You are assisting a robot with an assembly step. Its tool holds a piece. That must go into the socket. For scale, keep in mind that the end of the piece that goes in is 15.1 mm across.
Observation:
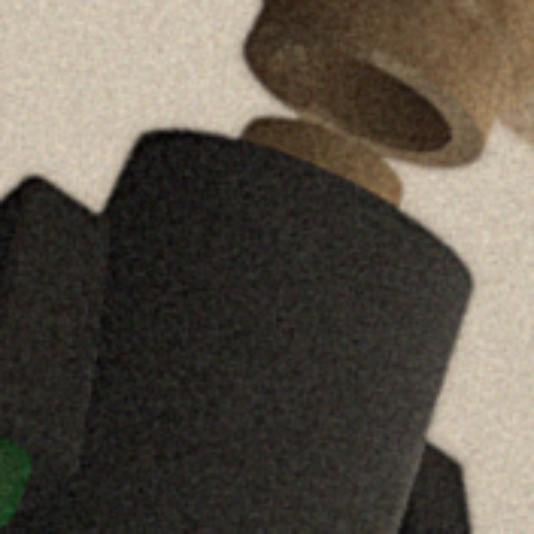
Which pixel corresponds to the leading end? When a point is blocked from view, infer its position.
(324, 157)
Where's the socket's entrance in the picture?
(359, 100)
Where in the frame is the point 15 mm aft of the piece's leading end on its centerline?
(256, 326)
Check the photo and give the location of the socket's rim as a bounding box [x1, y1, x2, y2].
[276, 50, 444, 148]
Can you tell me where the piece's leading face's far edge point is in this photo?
(314, 180)
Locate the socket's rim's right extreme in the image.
(443, 139)
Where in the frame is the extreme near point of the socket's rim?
(374, 68)
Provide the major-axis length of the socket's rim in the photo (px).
183
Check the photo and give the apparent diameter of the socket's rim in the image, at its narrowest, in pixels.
67
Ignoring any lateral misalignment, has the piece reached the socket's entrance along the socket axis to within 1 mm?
No
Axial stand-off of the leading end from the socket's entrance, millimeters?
4.0 mm
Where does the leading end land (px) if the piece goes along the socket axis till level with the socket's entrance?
(342, 116)
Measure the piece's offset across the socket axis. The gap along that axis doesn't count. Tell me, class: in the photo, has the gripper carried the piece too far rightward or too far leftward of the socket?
It has carried it too far leftward.
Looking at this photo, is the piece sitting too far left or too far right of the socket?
It's sitting too far left.
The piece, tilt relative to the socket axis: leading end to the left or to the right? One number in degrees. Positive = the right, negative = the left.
-1.9
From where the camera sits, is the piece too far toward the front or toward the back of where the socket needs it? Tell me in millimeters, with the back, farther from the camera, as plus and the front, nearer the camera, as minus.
+5.0 mm
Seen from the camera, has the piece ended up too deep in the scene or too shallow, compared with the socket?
Too deep
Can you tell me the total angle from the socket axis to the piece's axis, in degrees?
2.0
